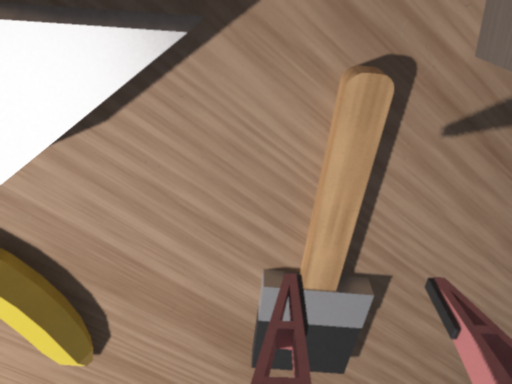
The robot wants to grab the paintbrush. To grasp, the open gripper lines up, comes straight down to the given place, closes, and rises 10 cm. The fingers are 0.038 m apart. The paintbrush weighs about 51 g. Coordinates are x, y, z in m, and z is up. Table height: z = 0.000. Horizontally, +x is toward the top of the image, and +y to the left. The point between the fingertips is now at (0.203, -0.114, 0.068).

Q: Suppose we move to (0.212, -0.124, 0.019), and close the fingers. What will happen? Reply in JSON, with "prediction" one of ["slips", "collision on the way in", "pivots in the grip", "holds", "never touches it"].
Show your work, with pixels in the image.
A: Open fingertips: (314, 177) and (408, 179)
Their height above the table: 0.019 m
Way in: clear.
Between the pads: nothing. They close 0.007 m short of it.
Answer: {"prediction": "never touches it"}
